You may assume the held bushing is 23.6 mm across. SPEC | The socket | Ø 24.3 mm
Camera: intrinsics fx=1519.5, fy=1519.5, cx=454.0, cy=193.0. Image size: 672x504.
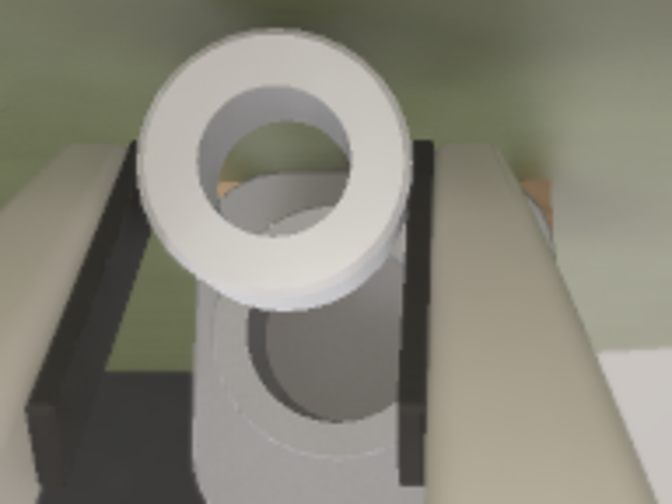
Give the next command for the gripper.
Tilt the held bushing's tail end 3.8° left, pivoting on its leading end. Shift the held bushing 10.7 mm down in the image. Then slide it straight in.

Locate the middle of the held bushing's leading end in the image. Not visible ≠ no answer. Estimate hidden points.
(286, 188)

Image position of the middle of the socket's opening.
(338, 329)

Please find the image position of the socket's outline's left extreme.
(246, 329)

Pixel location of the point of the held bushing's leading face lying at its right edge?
(408, 189)

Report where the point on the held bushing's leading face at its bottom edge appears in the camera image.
(284, 310)

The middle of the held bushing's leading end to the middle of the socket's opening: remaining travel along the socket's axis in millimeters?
Hard to tell when looking along the axis: roughly 52 to 73 mm. A look from the side would settle it.

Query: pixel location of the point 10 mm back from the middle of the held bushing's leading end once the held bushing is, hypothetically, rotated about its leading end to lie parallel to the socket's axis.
(272, 172)

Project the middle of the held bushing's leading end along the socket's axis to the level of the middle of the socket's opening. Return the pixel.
(340, 248)

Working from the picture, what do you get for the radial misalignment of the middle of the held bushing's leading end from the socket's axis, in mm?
10.7
